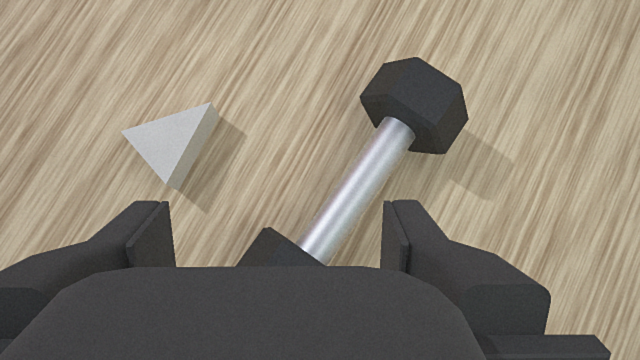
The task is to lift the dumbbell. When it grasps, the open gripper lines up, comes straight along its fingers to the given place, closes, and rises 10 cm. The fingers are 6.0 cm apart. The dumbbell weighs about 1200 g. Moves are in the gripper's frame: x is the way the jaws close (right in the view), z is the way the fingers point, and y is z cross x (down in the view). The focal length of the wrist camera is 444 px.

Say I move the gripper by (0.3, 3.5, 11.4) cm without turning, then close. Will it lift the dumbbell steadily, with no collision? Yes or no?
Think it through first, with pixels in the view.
Open fingertips: (245, 201) and (353, 201)
Their height above the table: 6.1 cm
Way in: clear.
Between the pads: nothing. They close 0.8 cm to the side of it.
Answer: No
